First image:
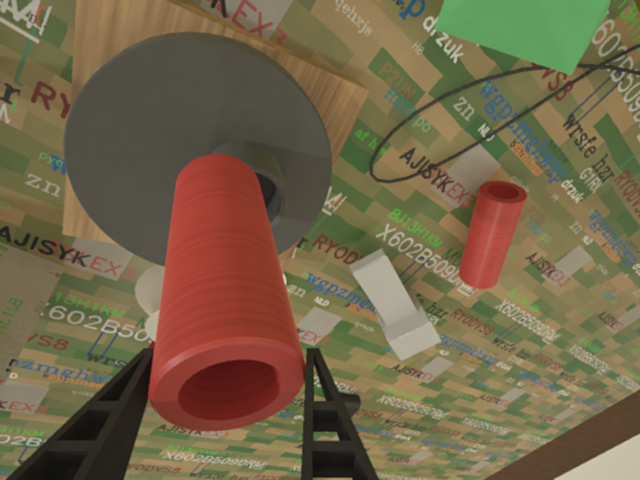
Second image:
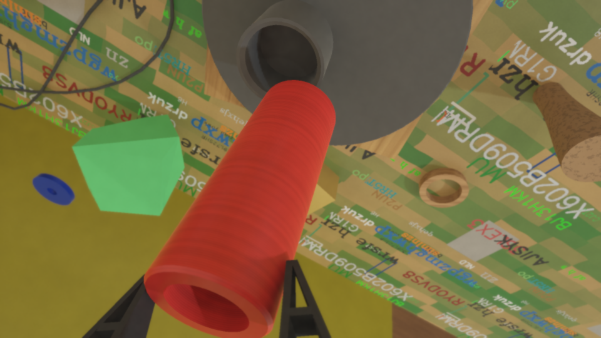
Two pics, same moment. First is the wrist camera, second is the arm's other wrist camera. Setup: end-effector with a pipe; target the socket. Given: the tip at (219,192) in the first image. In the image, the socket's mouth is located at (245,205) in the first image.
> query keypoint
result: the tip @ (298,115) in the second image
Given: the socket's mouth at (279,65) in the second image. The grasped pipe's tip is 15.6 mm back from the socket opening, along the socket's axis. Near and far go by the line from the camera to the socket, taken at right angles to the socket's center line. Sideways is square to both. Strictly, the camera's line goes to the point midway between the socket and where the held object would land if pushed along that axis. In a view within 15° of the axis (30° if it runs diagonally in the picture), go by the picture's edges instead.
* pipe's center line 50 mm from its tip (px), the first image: (224,273)
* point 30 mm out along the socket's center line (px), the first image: (249,243)
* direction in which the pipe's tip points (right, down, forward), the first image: [-0.25, -0.58, 0.78]
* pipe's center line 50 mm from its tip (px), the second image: (260,195)
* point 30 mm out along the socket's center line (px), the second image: (259,97)
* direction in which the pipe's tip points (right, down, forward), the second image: [0.24, -0.64, 0.73]
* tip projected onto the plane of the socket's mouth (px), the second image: (305,98)
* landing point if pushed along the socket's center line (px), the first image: (219,175)

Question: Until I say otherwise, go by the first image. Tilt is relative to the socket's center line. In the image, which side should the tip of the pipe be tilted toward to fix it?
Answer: Right

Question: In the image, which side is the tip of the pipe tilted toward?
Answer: Left

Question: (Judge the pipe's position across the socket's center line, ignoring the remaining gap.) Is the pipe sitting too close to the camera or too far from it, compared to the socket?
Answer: Too close

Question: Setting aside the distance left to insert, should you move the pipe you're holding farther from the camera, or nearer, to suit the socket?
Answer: Farther

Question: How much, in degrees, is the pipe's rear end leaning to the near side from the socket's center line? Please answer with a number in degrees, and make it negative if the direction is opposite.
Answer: 1

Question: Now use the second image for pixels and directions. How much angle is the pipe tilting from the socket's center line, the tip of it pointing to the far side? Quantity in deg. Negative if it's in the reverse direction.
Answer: -2
